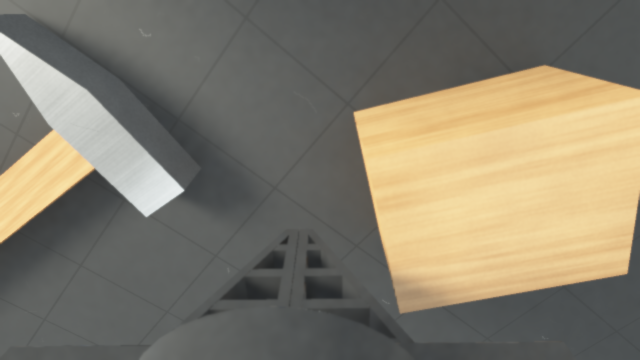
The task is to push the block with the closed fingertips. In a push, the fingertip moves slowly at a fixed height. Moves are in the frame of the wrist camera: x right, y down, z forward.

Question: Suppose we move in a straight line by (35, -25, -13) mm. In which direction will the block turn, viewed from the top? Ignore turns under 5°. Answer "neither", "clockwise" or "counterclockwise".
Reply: clockwise

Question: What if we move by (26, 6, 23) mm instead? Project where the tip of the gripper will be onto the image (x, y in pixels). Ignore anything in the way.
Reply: (364, 247)

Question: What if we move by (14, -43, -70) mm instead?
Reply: (367, 42)
